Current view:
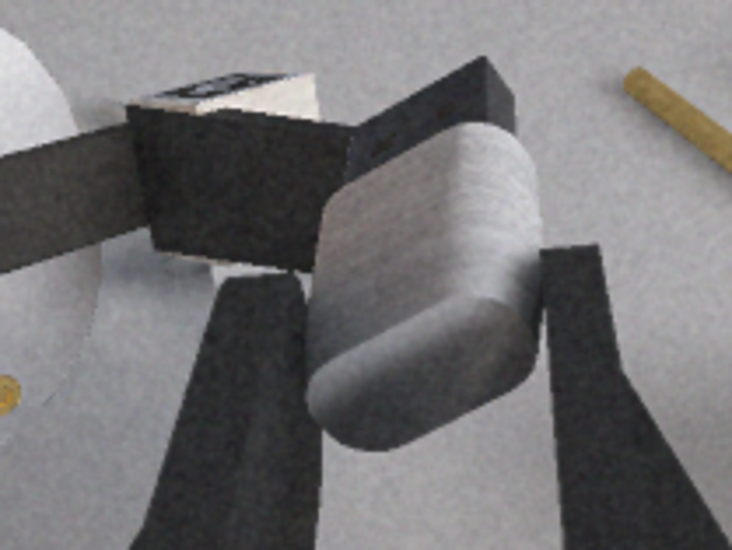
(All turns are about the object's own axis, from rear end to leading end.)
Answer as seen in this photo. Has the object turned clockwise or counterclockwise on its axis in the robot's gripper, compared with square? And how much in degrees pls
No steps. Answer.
27.2 degrees counterclockwise
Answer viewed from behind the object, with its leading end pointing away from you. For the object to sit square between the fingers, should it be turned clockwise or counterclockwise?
clockwise
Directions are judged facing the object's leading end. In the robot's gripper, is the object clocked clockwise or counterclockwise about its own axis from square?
clockwise
